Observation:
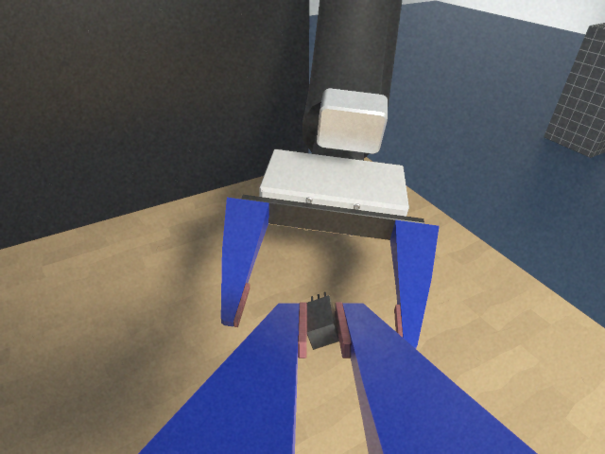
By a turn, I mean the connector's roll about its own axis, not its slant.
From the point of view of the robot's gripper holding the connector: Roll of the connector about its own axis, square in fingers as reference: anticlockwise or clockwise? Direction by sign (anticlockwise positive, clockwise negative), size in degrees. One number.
19.4
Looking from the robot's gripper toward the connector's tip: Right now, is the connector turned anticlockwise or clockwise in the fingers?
Anticlockwise
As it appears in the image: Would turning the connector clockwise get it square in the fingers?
Yes
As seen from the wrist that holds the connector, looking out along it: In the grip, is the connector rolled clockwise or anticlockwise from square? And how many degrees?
Anticlockwise, 19.4°
